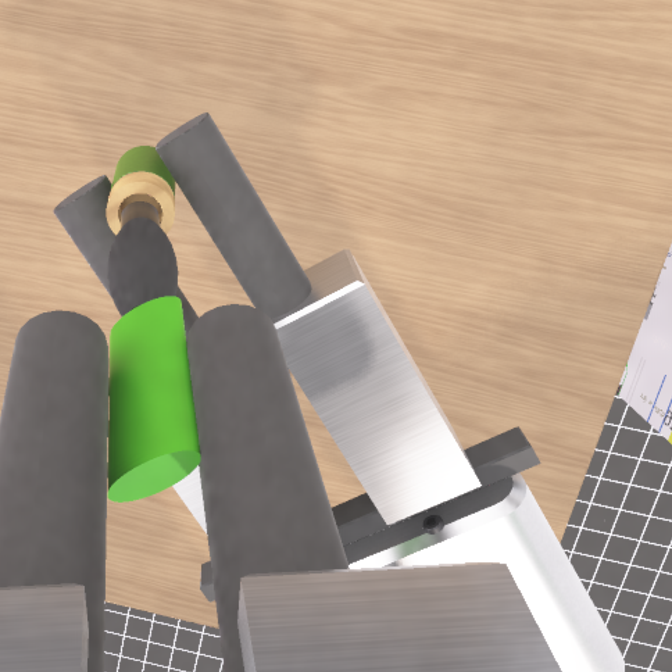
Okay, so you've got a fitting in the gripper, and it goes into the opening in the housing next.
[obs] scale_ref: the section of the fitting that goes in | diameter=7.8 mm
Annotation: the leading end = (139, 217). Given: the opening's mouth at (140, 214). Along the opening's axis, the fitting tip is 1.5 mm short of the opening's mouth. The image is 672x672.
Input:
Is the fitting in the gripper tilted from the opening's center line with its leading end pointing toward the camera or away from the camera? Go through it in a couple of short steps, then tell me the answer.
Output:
If it were straight, the fitting would be seen about 23° from end-on
It's seen about 28° from end-on
Its back end leans 28 - 23 = 5° away from the camera, so its leading end points toward the camera
Answer: toward
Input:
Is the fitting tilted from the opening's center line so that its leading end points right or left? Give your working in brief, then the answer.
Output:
Leading end at (139, 217)
50 mm back along its center line: (148, 379)
If it were straight, that would be at (122, 356)
The difference has a component of 29.4 px right
At about 7.04 px/mm, that's 29.4 / 7.04 = 4.2 mm
Its back end leans asin(4.2 / 50) = 5° that way, so its leading end points left
Answer: left
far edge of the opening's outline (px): (137, 233)
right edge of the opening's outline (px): (162, 216)
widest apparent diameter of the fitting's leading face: 39 px
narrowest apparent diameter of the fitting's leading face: 34 px
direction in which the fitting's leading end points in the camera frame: [-0.06, -0.52, 0.86]
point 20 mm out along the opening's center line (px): (134, 257)
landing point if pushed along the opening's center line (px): (140, 214)
